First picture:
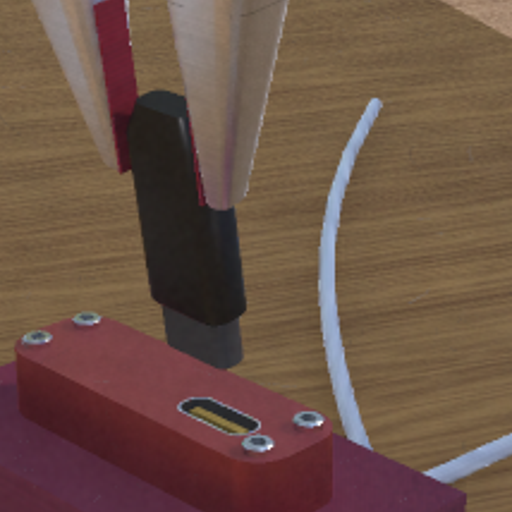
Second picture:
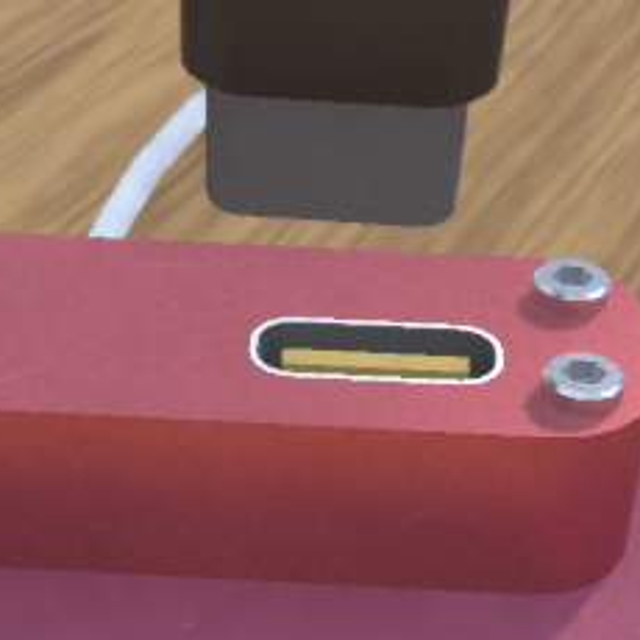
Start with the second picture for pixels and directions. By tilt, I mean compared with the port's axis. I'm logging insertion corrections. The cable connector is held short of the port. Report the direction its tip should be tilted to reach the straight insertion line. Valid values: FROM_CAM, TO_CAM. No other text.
TO_CAM

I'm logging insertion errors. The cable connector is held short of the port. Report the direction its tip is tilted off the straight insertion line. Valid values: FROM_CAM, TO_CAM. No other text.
FROM_CAM

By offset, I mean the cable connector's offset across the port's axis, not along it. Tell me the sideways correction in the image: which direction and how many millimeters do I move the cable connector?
Right, 3.7 mm

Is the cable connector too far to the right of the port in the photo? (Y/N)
N

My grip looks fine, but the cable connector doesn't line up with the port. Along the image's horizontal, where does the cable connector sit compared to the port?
To the left of it.
